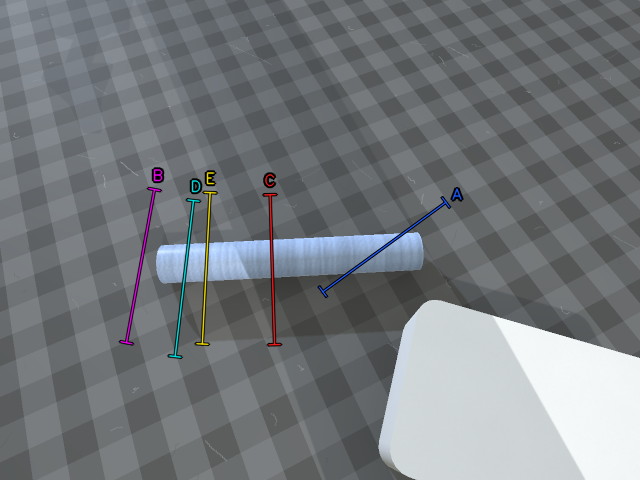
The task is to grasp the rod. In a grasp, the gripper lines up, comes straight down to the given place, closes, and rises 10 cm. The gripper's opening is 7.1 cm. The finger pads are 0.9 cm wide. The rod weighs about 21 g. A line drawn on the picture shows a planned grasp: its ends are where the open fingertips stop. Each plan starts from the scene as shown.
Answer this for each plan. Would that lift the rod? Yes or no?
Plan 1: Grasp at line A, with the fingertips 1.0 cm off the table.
No
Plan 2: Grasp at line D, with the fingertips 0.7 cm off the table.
Yes
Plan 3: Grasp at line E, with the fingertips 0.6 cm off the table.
Yes
